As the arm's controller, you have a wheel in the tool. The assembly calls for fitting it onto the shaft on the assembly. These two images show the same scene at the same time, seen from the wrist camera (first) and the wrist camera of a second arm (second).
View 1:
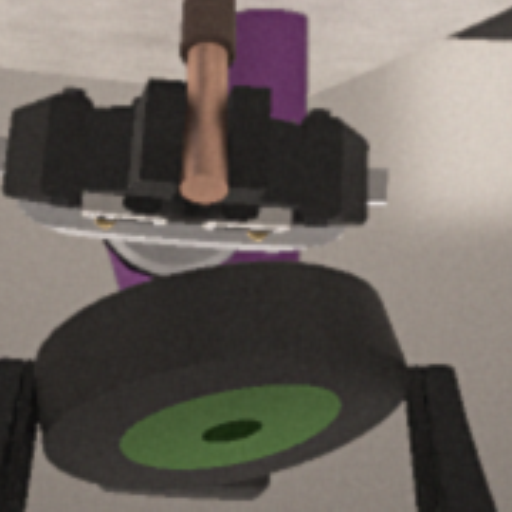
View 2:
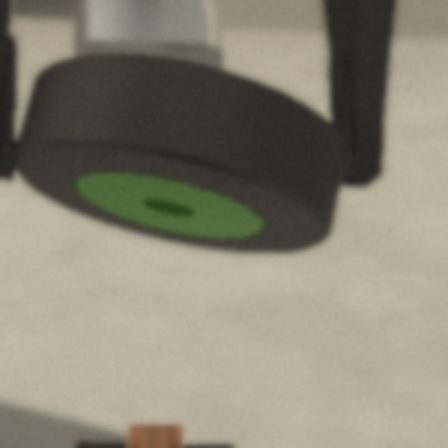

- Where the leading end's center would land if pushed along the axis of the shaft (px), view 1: (213, 176)
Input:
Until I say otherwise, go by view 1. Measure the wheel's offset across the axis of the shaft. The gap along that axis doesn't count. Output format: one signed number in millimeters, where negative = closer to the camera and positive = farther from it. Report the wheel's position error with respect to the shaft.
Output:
-3
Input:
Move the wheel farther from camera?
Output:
Yes
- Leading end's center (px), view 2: (168, 208)
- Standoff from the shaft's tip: 28 mm
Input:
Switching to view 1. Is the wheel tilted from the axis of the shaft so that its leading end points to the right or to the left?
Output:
Left
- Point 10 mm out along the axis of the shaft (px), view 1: (203, 246)
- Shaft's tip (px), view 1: (204, 189)
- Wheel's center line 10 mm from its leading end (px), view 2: (185, 136)
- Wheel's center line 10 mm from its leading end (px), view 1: (229, 422)
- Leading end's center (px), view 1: (211, 350)
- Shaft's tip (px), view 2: (155, 424)
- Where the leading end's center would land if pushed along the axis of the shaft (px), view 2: (165, 424)
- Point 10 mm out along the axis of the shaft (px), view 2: (157, 340)
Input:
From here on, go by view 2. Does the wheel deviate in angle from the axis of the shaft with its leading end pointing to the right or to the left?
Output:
Left
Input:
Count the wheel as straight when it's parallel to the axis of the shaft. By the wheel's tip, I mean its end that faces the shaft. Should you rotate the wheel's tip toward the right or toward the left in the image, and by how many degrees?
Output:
Toward the right, 12°
